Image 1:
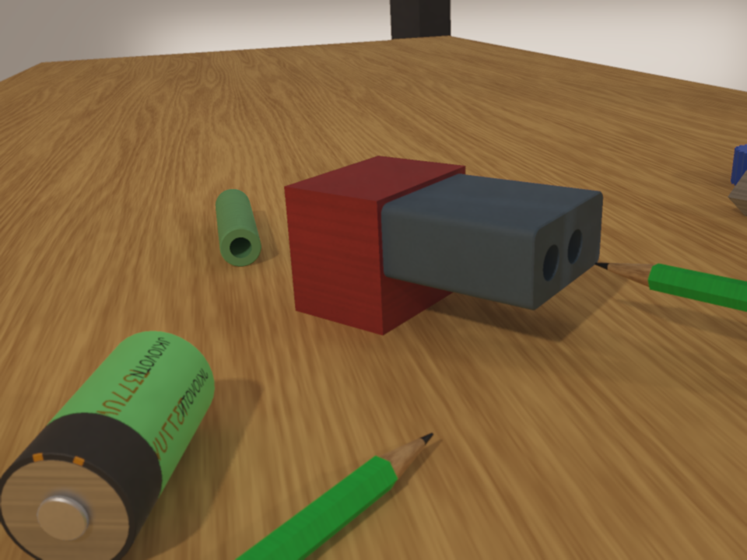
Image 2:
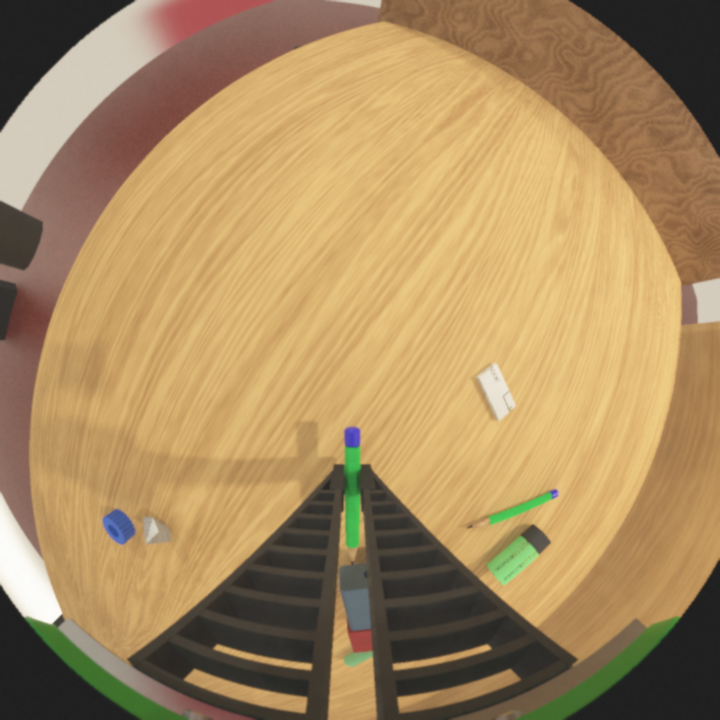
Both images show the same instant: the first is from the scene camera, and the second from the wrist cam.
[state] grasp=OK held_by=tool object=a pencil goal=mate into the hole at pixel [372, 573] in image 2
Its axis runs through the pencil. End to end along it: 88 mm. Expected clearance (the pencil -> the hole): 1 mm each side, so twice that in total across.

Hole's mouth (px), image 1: [575, 246]
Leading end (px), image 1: [595, 263]
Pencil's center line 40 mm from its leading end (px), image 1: [738, 294]
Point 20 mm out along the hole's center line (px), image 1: [647, 259]
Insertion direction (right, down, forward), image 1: [-0.79, -0.19, 0.58]
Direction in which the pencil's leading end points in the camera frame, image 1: [-0.72, -0.21, 0.66]
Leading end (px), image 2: [352, 564]
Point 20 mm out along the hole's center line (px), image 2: [369, 550]
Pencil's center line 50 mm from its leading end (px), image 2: [352, 498]
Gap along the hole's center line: 2.0 mm
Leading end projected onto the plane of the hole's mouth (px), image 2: [352, 566]
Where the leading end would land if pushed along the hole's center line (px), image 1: [588, 262]
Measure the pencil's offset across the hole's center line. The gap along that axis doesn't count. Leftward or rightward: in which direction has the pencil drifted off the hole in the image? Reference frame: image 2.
Leftward
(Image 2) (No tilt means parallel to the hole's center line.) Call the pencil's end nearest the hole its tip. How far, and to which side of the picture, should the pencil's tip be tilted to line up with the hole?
7° to the right
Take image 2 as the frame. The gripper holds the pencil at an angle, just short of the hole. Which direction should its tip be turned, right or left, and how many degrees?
Right, 7 degrees
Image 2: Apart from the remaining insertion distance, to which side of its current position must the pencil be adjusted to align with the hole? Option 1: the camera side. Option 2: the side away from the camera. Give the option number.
1
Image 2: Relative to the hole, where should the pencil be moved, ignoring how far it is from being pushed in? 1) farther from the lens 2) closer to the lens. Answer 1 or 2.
2
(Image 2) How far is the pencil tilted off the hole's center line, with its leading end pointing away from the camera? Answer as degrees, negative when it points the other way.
1
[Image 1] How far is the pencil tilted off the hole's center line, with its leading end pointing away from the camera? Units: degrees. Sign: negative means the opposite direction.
6
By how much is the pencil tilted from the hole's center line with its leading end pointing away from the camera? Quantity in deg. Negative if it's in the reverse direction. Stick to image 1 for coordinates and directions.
6
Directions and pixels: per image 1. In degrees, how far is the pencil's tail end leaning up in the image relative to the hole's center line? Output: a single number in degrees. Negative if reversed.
-2
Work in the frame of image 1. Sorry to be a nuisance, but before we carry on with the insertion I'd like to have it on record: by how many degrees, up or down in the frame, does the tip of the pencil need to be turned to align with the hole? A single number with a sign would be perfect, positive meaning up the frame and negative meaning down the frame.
-2°
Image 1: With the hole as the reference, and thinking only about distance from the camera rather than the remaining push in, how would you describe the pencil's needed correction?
Closer to the camera
